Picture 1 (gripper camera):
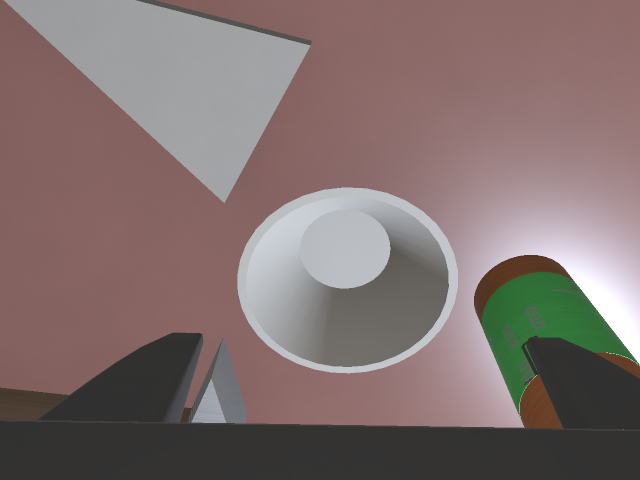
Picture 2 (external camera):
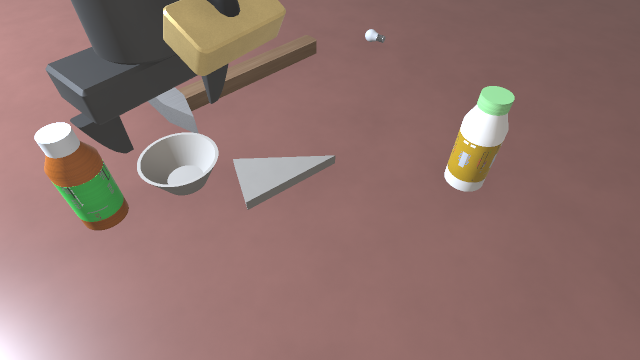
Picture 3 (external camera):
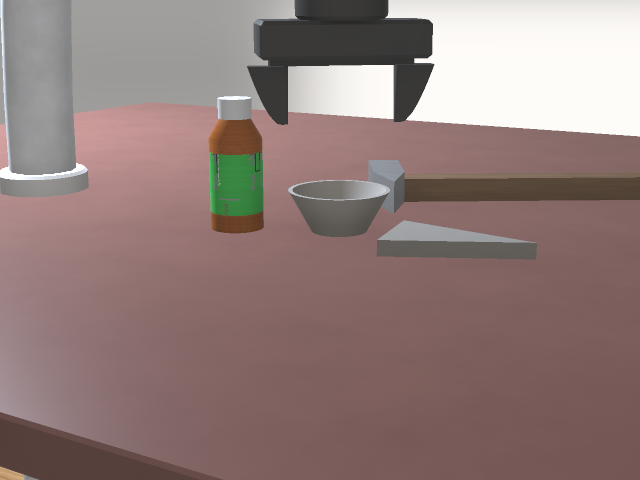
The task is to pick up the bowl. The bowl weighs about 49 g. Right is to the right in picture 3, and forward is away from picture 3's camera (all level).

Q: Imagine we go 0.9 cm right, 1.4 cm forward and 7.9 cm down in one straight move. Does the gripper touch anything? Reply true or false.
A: true
